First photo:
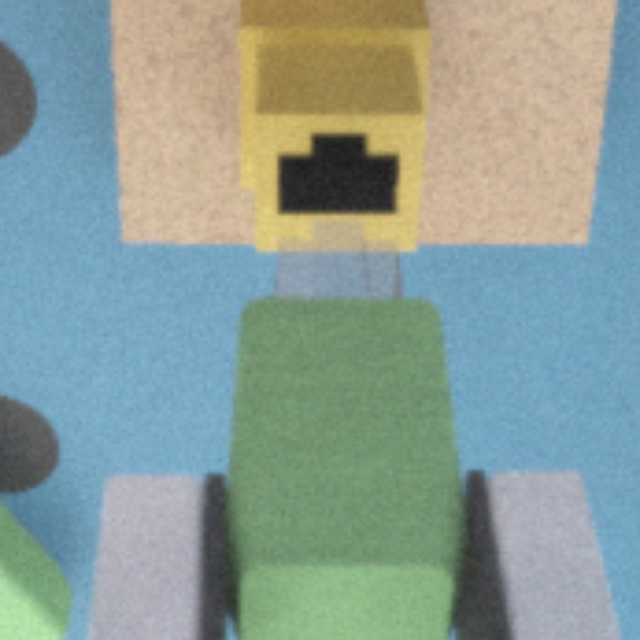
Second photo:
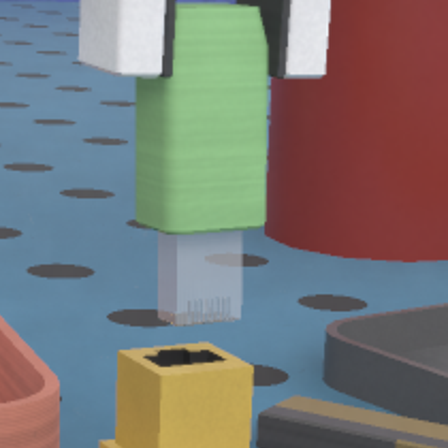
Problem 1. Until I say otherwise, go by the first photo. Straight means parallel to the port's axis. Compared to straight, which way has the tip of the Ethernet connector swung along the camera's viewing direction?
Away from the camera
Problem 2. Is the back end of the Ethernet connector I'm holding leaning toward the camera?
Yes.
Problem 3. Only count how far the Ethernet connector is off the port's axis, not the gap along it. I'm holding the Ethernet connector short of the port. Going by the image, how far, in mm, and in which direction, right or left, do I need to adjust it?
0.6 mm, right
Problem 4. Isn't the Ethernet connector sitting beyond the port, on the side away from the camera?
Yes
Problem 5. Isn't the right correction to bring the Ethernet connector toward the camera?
Yes
